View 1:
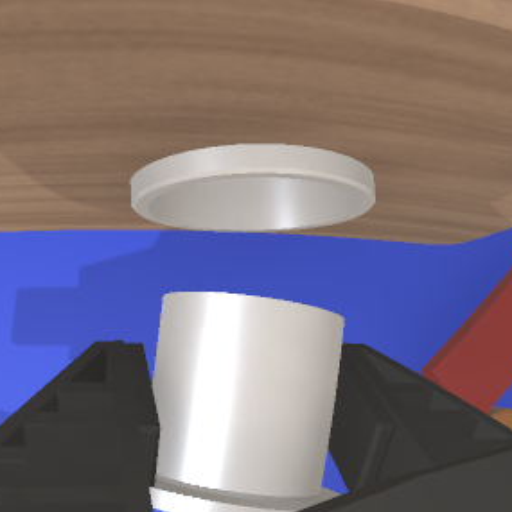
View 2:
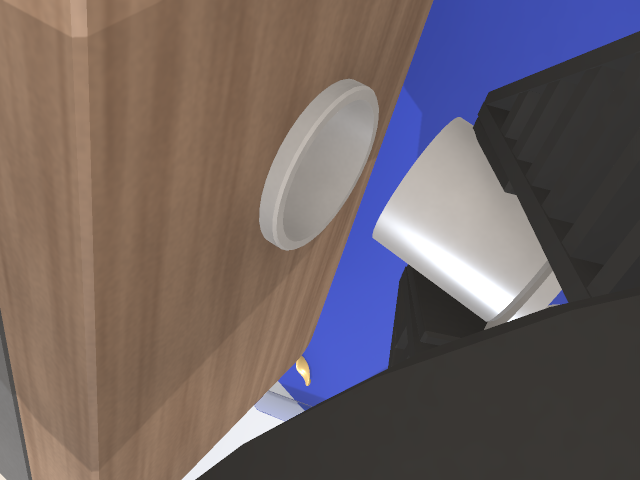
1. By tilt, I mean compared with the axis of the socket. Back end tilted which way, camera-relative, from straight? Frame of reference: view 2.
Away from the camera.
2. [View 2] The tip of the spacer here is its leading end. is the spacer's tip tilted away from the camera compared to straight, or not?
no
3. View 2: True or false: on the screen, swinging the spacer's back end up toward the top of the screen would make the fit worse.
False
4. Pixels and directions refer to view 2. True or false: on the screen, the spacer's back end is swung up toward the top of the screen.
False
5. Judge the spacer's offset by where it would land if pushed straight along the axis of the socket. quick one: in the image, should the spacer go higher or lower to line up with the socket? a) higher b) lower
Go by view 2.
b
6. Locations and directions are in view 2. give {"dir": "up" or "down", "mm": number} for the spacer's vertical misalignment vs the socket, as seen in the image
{"dir": "up", "mm": 5}
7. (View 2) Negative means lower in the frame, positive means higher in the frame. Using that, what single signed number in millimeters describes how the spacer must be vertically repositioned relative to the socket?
-5 mm
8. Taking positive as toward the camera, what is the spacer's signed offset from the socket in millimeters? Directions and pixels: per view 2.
-6 mm
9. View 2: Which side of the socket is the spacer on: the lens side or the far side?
the far side
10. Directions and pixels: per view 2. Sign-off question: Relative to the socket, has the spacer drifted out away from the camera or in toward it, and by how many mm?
Out away from the camera, 6 mm
